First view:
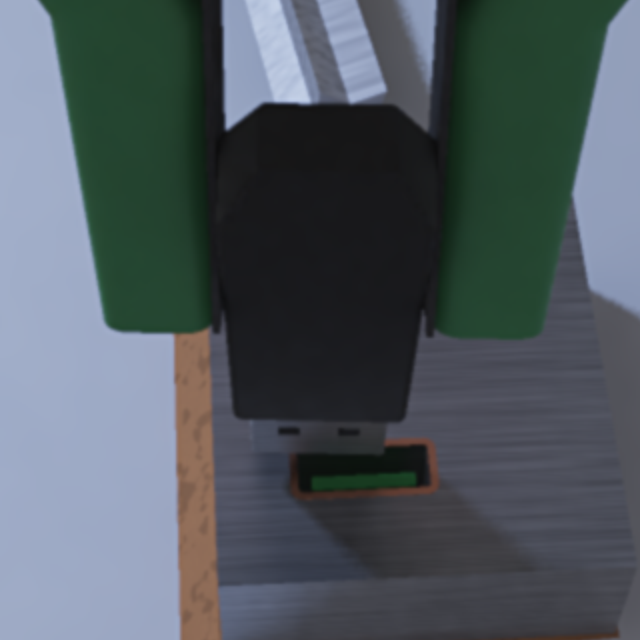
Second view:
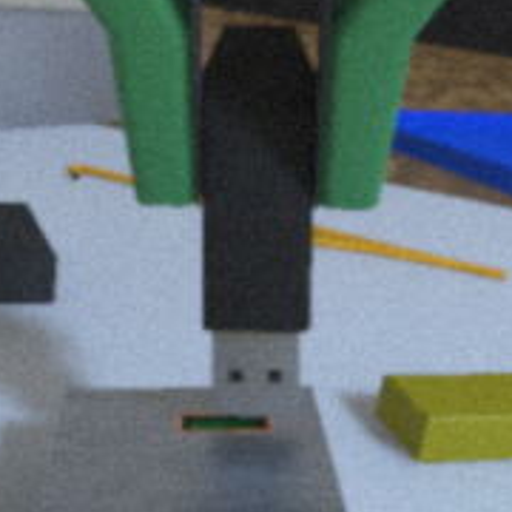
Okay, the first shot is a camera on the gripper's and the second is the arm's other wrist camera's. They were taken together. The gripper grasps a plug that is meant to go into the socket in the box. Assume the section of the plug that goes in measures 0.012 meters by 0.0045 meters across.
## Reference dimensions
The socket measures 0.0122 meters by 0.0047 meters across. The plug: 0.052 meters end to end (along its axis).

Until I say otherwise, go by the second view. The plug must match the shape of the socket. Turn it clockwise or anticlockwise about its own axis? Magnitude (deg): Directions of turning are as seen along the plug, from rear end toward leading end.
4° anticlockwise
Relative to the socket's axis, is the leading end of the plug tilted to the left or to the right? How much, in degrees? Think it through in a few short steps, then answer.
Leading end at (255, 412)
50 mm back along its center line: (259, 40)
If it were straight, that would be at (262, 40)
The difference has a component of 1.8 px to the left
At about 7.98 px/mm, that's 1.8 / 7.98 = 0.2 mm
Its rear end leans asin(0.2 / 50) = 0° that way
=> 0°
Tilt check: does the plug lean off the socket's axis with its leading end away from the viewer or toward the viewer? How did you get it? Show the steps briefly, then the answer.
If it were straight, the plug would be seen about 63° from end-on
It's seen about 75° from end-on
Its rear end leans 75 - 63 = 12° away from the viewer, so its leading end points toward the viewer
=> Toward
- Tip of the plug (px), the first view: (318, 431)
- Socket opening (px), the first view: (363, 468)
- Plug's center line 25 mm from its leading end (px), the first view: (322, 315)
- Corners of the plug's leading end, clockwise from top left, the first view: (253, 406), (384, 409), (383, 455), (252, 452)
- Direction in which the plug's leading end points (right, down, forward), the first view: [0.00, 0.31, 0.95]
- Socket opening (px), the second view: (225, 422)
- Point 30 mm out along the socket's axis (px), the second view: (226, 218)
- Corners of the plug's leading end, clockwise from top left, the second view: (212, 407), (297, 408), (299, 417), (211, 416)
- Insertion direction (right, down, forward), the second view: [-0.01, 0.93, 0.36]
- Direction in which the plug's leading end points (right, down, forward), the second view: [-0.01, 0.99, 0.16]
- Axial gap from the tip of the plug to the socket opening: 2.8 mm
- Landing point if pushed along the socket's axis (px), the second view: (254, 430)
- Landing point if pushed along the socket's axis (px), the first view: (318, 448)
